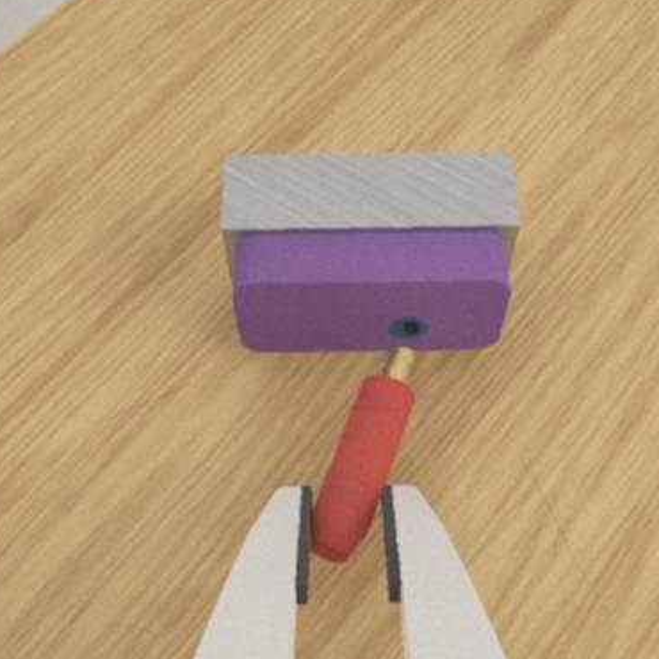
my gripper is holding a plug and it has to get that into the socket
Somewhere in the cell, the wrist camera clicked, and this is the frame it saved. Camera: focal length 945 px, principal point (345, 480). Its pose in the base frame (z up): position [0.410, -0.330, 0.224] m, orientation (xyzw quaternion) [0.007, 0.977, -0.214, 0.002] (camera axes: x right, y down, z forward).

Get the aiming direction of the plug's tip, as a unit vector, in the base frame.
[-0.33, -0.94, -0.03]
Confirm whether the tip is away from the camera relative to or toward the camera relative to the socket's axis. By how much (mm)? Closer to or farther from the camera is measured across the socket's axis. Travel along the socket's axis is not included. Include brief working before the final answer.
Tip at (403, 351), socket at (408, 328)
Gap along the axis ≈ 8.0 mm
Pushed straight in, it lands at (402, 320)
Its miss has a component of 8.0 px toward the camera
Scale that way ≈ 2.52 px/mm
Offset = 8.0 / 2.52 = 3.2 mm
=> 3.2 mm toward
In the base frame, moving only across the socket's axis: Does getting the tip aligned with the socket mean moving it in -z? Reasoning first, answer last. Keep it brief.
Move right ≈ 1.2 mm, along [-1.00, 0.00, 0.08]
Move away from the camera ≈ 3.2 mm, along [-0.08, 0.00, -1.00]
z: 1.2 × 0.08 + 3.2 × -1.0 = -3.1 mm
=> Yes
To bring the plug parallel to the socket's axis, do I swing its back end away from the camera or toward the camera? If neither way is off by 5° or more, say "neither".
neither
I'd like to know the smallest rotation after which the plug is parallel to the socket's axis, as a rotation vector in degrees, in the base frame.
[-2, 0, 19]
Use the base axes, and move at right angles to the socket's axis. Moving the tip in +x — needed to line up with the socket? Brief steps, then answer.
Move right ≈ 1.2 mm, along [-1.00, 0.00, 0.08]
Move away from the camera ≈ 3.2 mm, along [-0.08, 0.00, -1.00]
x: 1.2 × -1.0 + 3.2 × -0.08 = -1.5 mm
=> No
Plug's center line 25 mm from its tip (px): (368, 445)
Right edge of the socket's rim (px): (420, 327)
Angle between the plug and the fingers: 38°
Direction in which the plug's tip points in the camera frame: [0.32, -0.85, 0.42]
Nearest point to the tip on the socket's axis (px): (409, 358)
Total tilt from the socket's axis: 19°
